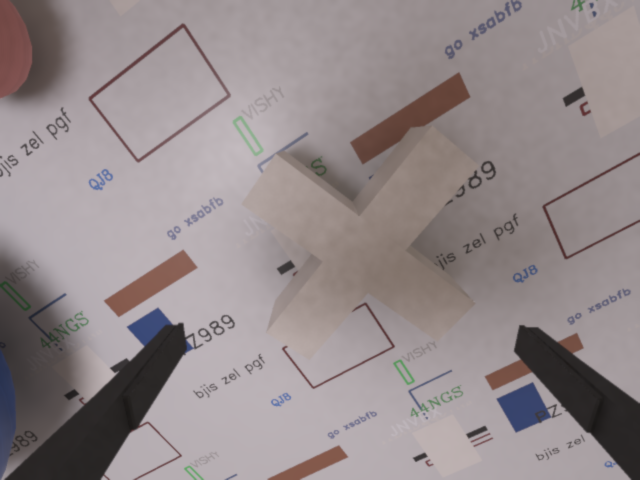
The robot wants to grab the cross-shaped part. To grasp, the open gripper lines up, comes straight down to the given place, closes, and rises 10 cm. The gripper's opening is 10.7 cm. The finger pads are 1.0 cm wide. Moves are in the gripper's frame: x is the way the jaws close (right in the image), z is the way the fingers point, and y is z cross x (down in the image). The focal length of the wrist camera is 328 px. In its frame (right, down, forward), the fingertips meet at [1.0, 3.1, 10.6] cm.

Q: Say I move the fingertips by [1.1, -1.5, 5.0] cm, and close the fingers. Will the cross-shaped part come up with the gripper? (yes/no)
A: yes

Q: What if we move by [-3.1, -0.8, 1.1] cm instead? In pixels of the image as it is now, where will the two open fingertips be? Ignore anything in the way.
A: [107, 296] and [413, 297]

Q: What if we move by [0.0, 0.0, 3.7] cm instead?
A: [219, 285] and [466, 287]

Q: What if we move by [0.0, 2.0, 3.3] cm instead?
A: [220, 332] and [464, 333]

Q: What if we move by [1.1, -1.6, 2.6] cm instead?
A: [236, 261] and [515, 263]

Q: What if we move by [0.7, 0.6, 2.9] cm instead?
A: [233, 306] and [491, 308]

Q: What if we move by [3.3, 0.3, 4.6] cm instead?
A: [298, 284] and [529, 285]

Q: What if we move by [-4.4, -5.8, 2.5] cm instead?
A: [67, 148] and [379, 150]
